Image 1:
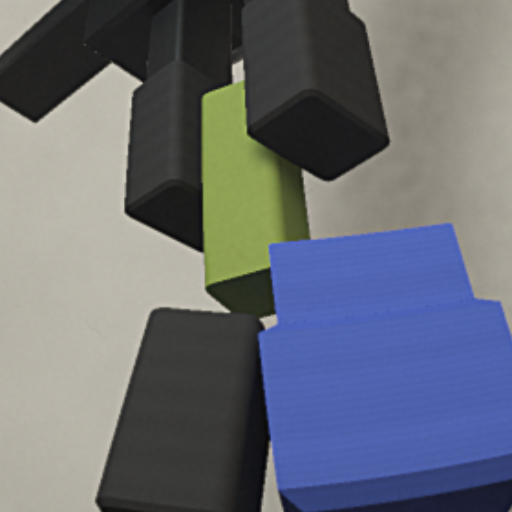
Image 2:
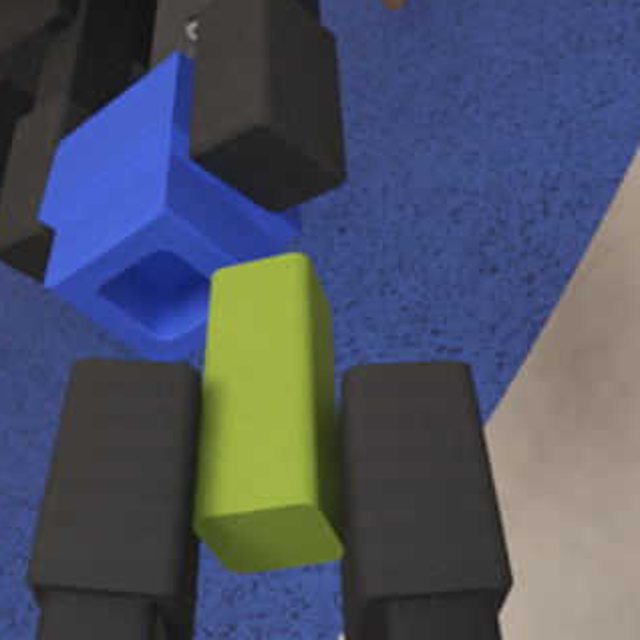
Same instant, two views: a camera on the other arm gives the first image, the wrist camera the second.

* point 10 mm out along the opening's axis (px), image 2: [156, 381]
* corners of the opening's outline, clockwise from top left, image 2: [93, 292], [163, 247], [234, 301], [163, 342]
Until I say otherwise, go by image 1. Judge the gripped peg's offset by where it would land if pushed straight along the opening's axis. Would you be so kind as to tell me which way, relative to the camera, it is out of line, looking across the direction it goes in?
Away from the camera
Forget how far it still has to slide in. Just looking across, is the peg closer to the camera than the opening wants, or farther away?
farther away
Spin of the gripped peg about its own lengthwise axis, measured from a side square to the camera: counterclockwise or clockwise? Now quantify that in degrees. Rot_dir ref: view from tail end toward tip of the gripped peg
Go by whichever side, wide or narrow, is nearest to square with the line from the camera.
clockwise, 25 degrees
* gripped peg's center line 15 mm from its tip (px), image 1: [253, 175]
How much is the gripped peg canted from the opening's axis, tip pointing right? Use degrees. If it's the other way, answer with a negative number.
-1
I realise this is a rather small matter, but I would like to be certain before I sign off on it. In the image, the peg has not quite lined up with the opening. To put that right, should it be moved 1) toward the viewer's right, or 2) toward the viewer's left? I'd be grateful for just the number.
1
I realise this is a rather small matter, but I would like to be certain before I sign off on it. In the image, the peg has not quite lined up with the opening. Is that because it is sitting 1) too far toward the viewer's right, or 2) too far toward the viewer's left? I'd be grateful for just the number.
2
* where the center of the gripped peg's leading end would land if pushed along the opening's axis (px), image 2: [271, 278]
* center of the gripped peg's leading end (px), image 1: [262, 294]
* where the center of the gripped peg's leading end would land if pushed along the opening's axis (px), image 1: [264, 313]
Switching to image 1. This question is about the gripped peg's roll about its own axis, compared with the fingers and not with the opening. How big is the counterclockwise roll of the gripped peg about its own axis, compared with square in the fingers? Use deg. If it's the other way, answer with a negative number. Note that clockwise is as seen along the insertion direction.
18
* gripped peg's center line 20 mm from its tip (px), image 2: [270, 484]
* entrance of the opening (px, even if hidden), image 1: [359, 279]
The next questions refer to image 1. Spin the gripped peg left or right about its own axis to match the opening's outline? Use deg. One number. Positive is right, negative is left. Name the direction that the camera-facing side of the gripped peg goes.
23
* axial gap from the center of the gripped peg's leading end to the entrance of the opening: 2.2 mm
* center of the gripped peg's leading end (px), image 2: [272, 295]
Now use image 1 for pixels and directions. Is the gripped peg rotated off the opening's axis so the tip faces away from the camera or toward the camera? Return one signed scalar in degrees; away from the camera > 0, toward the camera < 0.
2
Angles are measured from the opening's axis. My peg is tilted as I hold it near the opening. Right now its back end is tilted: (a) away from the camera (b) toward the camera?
b
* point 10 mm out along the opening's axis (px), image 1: [343, 196]
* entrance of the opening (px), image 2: [163, 297]
